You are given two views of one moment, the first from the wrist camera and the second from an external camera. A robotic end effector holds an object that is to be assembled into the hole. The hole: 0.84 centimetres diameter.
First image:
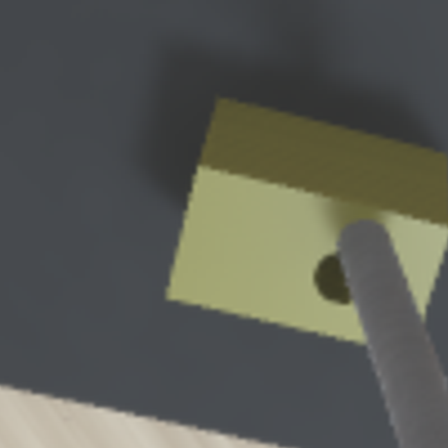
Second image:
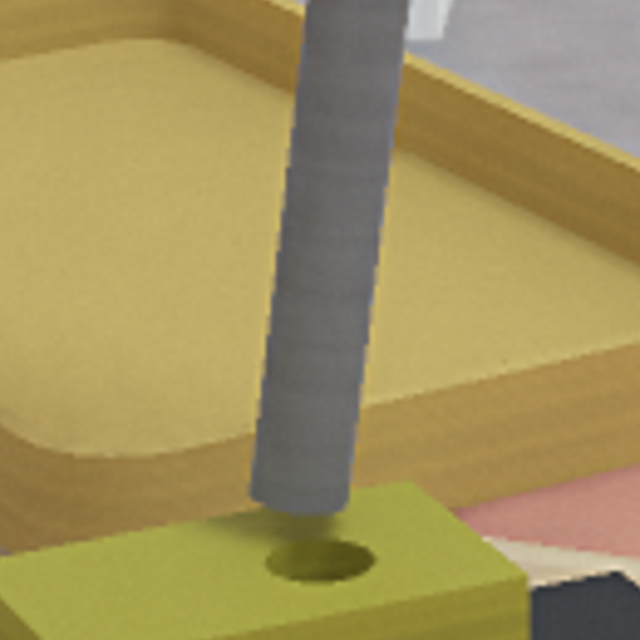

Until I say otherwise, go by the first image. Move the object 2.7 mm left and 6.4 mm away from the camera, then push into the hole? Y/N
No. Swing the object's tail end 9.5 deg left, pivoting on its tip. Then make that move, and guide it straight in.
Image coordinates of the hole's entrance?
(342, 277)
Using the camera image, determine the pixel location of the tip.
(363, 244)
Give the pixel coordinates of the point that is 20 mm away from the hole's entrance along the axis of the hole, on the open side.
(338, 341)
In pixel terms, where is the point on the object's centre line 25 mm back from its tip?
(392, 325)
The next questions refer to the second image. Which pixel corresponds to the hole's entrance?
(320, 561)
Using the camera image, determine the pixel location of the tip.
(298, 499)
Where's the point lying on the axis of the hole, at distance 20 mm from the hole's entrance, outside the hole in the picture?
(313, 310)
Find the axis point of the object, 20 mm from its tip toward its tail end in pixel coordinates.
(328, 246)
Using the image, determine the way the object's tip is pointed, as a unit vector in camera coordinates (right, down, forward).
[-0.11, 0.95, 0.29]
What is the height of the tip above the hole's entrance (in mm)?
2.3
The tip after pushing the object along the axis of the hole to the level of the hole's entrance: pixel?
(298, 526)
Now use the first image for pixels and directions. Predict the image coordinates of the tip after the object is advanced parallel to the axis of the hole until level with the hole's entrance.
(364, 237)
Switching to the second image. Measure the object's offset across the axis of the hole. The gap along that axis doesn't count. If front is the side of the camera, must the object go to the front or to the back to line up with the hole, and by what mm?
To the front, 6.8 mm.
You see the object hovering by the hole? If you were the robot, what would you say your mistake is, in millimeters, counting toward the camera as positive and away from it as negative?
-6.8 mm
